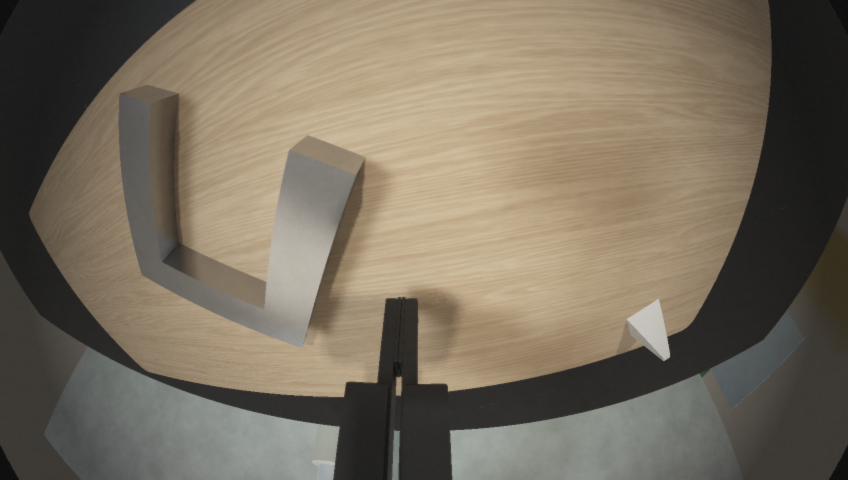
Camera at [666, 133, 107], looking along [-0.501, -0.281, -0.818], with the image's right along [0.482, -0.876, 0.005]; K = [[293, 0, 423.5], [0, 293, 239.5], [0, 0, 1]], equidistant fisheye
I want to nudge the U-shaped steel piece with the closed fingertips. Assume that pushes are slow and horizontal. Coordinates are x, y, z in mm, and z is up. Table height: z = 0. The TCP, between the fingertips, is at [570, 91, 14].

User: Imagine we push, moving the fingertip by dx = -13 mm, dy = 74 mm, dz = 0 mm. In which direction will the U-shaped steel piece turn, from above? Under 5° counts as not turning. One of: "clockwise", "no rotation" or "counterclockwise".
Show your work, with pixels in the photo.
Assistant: The push goes from [402, 307] to [252, 265].
In the photo, it goes mostly left.
The center of mass is at [214, 245]. Projected to the push's height, it's at [210, 250].
The push's line passes through the center of mass.
Pushing left, through the center of mass, slides it with almost no turn.
Answer: no rotation

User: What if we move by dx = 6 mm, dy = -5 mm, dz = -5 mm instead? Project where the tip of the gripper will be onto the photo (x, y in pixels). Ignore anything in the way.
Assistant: [417, 295]

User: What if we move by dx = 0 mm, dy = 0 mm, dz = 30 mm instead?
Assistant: [399, 361]

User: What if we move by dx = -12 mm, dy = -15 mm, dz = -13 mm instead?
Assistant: [419, 311]

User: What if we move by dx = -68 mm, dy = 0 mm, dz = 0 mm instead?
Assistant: [356, 367]
